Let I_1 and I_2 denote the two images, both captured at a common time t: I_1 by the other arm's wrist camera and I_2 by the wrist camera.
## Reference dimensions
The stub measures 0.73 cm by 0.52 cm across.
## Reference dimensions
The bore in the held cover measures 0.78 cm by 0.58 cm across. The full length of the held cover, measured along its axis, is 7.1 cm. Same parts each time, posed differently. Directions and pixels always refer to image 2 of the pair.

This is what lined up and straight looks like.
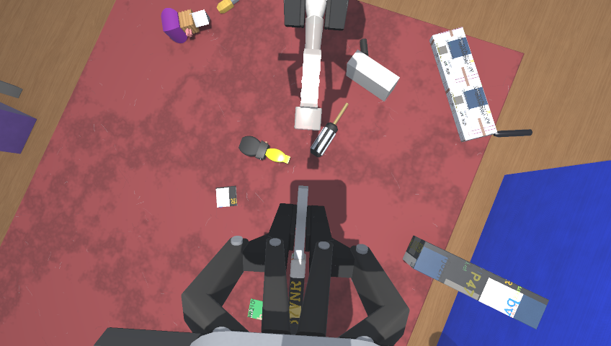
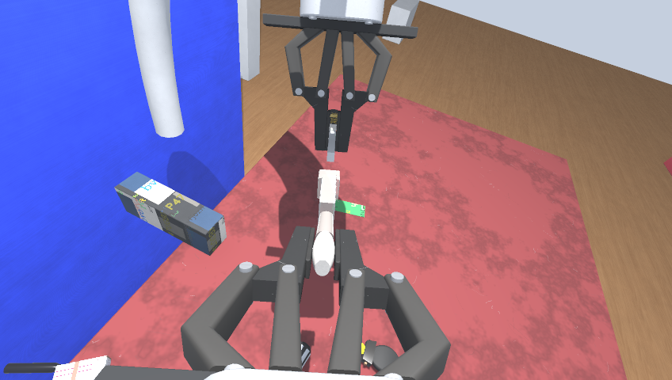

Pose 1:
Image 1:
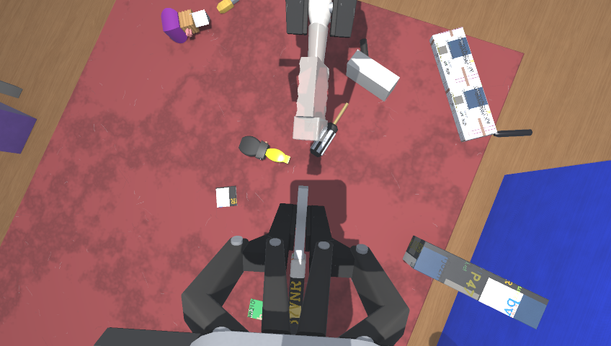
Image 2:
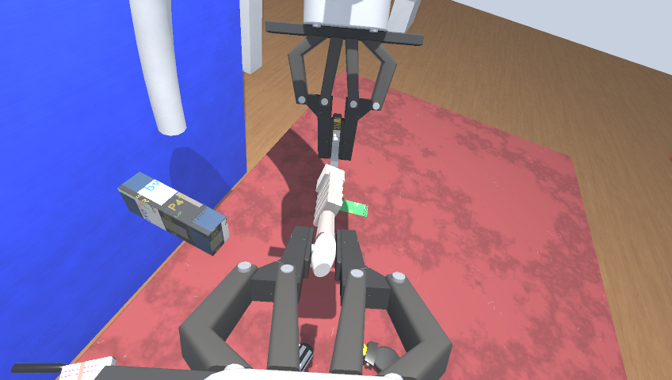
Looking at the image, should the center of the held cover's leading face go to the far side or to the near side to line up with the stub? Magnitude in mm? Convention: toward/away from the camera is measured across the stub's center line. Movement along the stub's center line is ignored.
7.3 mm to the far side
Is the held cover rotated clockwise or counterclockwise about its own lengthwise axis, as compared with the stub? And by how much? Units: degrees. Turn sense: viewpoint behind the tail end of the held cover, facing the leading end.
20° clockwise
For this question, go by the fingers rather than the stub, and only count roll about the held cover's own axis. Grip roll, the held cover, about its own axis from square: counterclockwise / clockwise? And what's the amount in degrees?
20° clockwise
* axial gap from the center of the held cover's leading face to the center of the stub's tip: 24.6 mm

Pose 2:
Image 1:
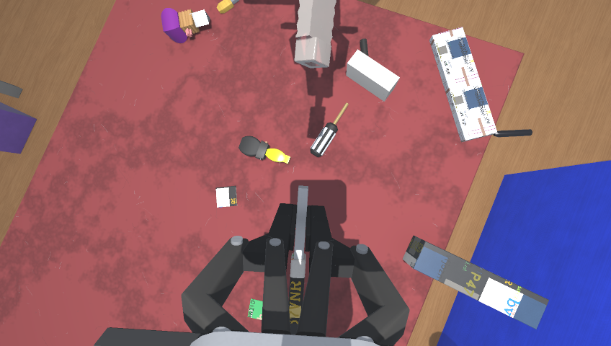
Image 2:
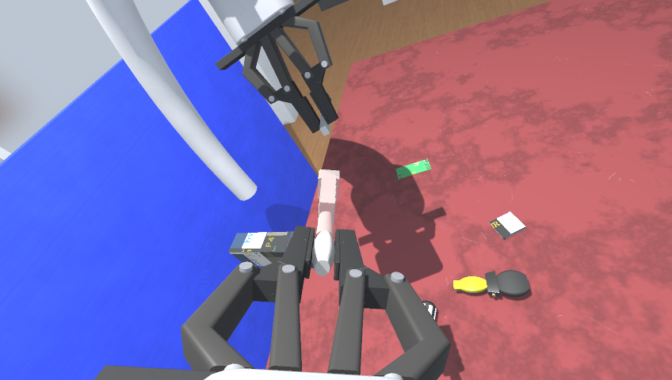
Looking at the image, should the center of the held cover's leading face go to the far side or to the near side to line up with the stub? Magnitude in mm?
5.7 mm to the near side
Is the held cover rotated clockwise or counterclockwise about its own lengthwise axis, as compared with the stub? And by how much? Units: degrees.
36° clockwise
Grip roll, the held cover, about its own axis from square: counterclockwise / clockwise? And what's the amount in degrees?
0°
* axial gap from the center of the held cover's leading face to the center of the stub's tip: 63.5 mm

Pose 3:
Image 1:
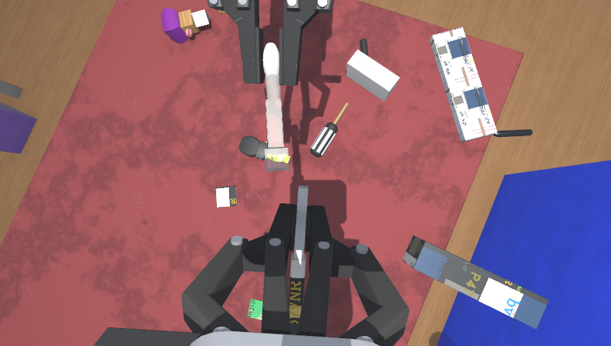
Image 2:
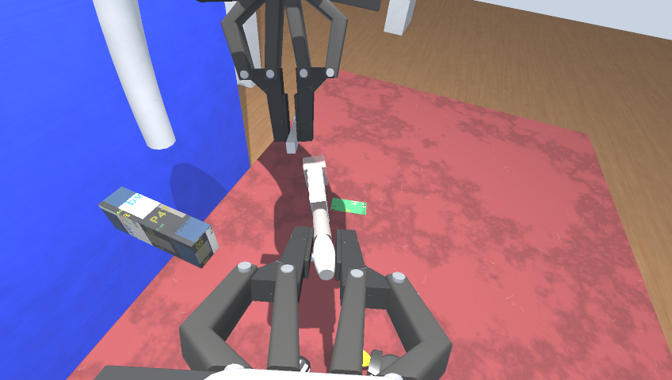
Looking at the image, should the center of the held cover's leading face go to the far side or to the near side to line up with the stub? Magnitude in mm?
3.4 mm to the near side
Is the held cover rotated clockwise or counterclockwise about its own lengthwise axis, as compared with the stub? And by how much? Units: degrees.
3° counterclockwise
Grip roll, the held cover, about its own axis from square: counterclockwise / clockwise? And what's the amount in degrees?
8° counterclockwise
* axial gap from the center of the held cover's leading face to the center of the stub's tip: 7.3 mm

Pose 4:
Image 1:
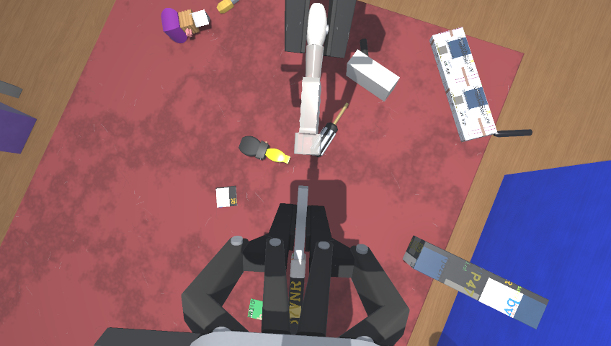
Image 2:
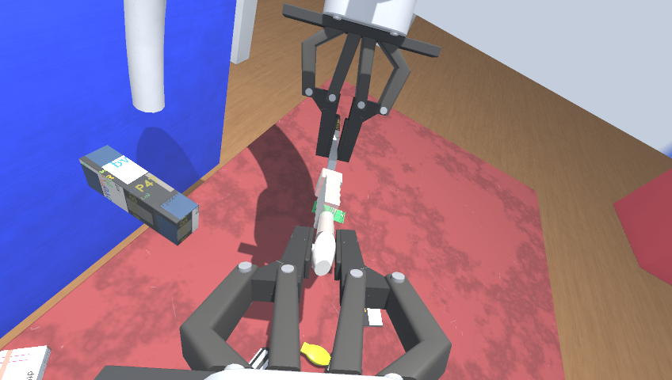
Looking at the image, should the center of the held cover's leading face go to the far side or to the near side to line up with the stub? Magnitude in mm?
0.5 mm to the near side
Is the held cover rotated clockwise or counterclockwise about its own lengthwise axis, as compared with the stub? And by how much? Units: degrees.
5° clockwise
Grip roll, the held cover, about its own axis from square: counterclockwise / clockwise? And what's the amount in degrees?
15° clockwise
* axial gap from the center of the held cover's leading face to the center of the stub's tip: 17.5 mm

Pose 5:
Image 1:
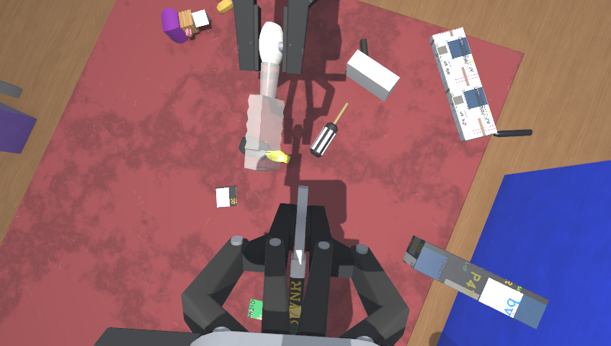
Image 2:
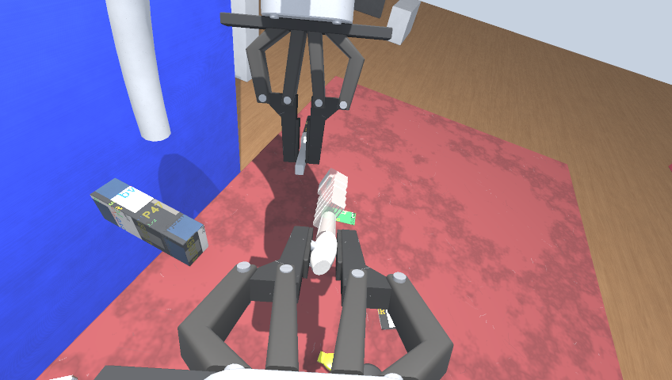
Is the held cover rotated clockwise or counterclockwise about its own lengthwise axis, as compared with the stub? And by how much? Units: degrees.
27° clockwise
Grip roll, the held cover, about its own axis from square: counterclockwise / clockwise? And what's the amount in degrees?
27° clockwise
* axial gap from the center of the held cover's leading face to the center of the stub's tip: 8.0 mm
